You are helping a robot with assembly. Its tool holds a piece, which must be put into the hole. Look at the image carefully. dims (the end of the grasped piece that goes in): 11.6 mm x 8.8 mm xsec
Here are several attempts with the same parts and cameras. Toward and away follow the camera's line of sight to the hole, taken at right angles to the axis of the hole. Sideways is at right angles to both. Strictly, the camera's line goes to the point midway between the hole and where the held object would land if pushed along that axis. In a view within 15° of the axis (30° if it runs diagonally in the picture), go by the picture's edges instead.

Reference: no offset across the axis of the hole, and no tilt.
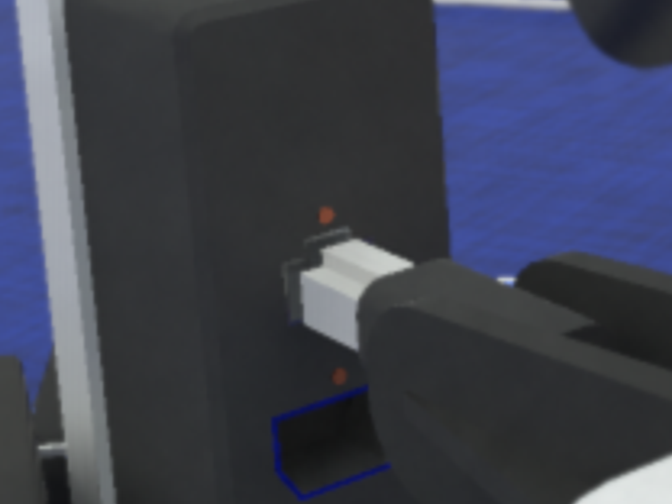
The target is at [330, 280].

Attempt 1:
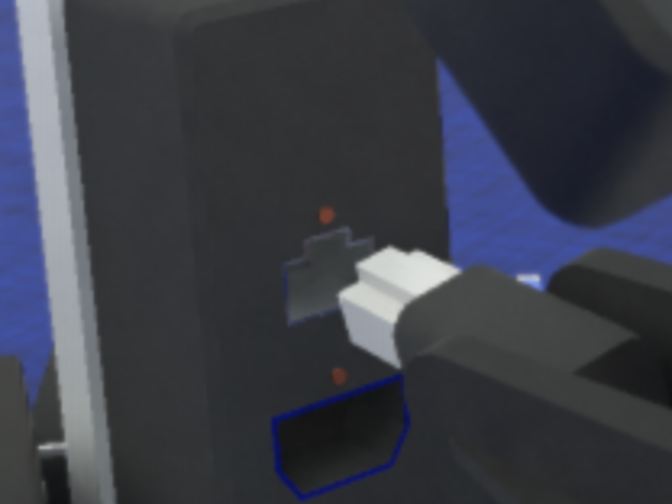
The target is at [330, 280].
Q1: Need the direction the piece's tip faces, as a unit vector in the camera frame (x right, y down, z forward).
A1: [-0.58, -0.14, 0.80]
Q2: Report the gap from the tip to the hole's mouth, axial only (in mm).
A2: 13.0 mm

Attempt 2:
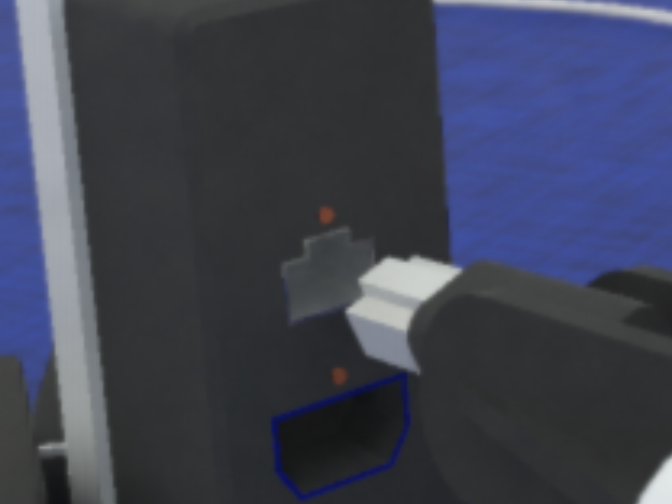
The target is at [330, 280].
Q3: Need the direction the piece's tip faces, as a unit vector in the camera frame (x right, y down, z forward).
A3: [-0.63, -0.06, 0.77]
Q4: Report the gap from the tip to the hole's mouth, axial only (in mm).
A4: 8.4 mm

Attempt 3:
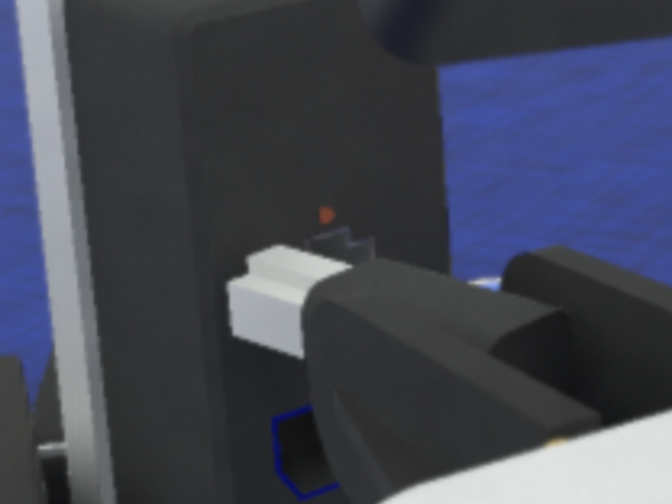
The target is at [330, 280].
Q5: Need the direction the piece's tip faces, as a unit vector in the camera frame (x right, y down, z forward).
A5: [-0.73, -0.10, 0.67]
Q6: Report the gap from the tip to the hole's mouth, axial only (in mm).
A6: 1.5 mm

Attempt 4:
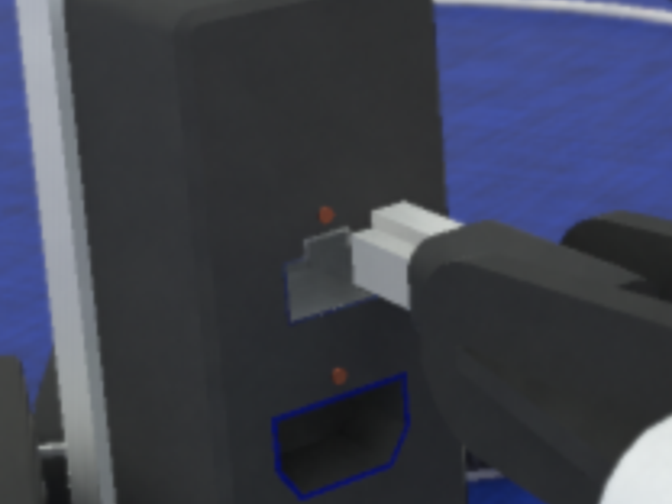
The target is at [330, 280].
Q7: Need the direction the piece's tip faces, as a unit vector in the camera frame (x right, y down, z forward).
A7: [-0.61, -0.13, 0.78]
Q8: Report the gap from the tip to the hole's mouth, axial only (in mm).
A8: 0.2 mm

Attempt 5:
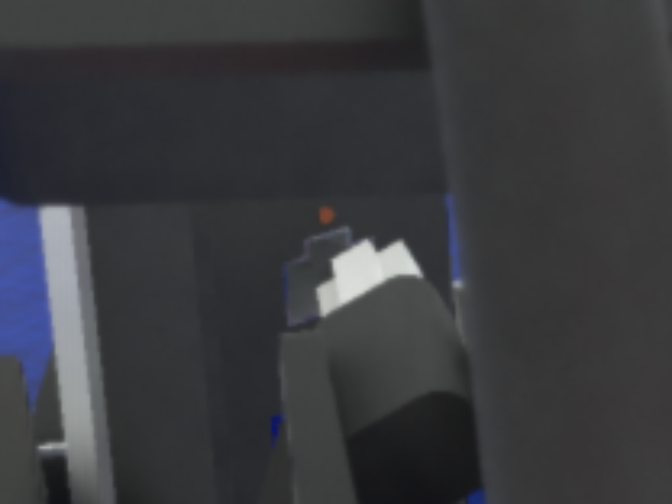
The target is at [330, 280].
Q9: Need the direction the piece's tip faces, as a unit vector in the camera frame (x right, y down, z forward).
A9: [-0.18, -0.26, 0.95]
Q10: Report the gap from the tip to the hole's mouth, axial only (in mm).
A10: 11.3 mm
